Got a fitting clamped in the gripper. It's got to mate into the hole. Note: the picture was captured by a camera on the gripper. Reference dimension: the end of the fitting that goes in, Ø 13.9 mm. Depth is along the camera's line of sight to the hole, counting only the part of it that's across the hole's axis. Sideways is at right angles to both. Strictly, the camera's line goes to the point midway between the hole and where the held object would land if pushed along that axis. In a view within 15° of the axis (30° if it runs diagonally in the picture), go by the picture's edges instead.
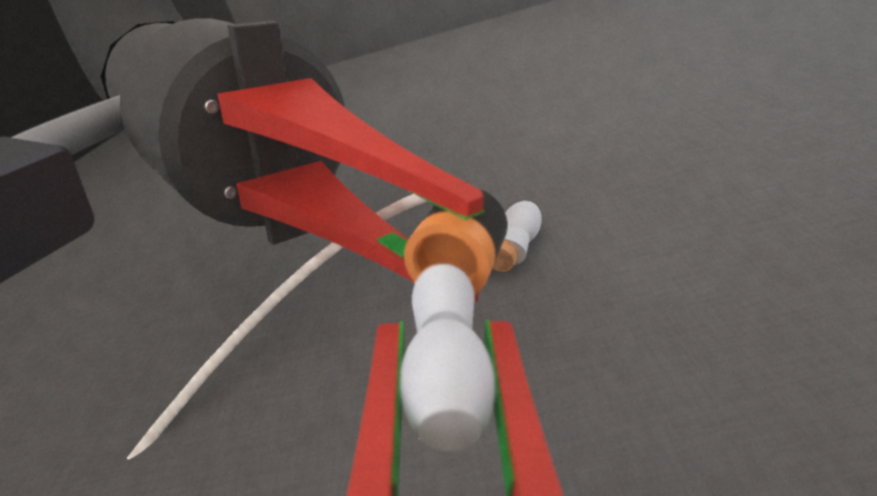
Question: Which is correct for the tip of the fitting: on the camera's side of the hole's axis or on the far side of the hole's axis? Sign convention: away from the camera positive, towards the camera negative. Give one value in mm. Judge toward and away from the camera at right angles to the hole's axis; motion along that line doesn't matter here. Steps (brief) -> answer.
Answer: Tip at (442, 285), hole at (445, 263)
Gap along the axis ≈ 2.3 mm
Pushed straight in, it lands at (445, 280)
Its miss has a component of 14.4 px away from the camera
Scale that way ≈ 3.19 px/mm
Offset = 14.4 / 3.19 = 4.5 mm
Answer: 4.5

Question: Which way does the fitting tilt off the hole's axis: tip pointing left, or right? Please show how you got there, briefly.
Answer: Tip at (442, 285)
30 mm back along its center line: (447, 375)
If it were straight, that would be at (398, 365)
The difference has a component of 47.2 px right
At about 4.95 px/mm, that's 47.2 / 4.95 = 9.5 mm
Its tail end leans asin(9.5 / 30) = 18° that way, so its tip points left
Answer: Left
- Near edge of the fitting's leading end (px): (452, 265)
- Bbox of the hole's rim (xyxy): [415, 235, 476, 290]
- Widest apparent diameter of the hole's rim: 63 px
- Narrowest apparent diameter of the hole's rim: 51 px
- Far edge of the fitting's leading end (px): (432, 304)
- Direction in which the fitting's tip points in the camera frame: [-0.03, -0.55, 0.84]
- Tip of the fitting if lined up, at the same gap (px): (442, 268)
